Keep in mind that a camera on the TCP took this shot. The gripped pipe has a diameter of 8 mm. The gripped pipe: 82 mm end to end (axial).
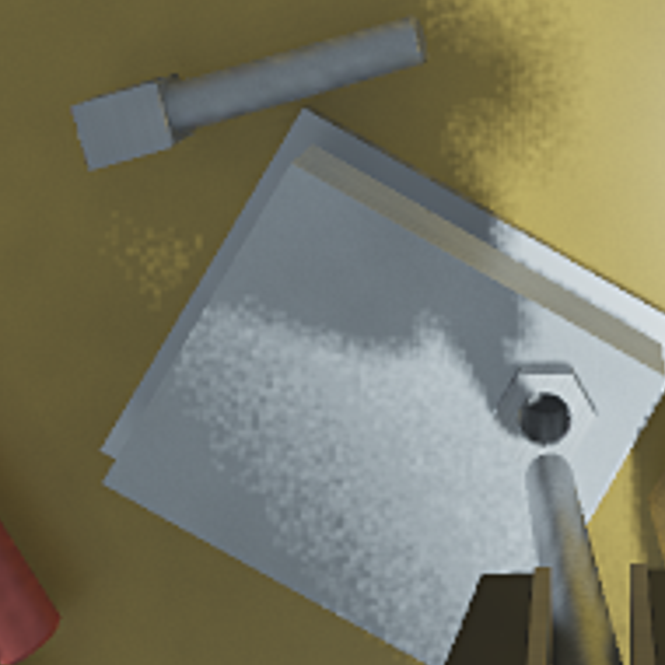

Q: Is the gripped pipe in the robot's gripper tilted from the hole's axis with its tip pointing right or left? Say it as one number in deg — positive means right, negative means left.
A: -6

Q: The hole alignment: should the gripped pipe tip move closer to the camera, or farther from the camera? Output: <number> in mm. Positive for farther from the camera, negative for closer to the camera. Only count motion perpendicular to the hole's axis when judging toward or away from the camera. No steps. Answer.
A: -2.6

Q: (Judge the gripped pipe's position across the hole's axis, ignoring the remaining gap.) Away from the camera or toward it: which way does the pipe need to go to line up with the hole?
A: toward

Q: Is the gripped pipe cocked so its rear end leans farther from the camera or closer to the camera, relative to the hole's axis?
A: Closer

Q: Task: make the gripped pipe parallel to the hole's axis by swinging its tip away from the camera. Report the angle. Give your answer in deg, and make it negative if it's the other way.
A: -7
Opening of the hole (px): [544, 419]
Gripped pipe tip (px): [548, 478]
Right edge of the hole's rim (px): [569, 421]
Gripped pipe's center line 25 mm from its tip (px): [561, 540]
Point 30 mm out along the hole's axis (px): [537, 505]
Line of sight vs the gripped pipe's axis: 20 degrees
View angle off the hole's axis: 24 degrees
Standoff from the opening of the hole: 15.9 mm
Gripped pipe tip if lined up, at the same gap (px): [540, 462]
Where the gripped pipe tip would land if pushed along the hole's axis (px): [551, 434]
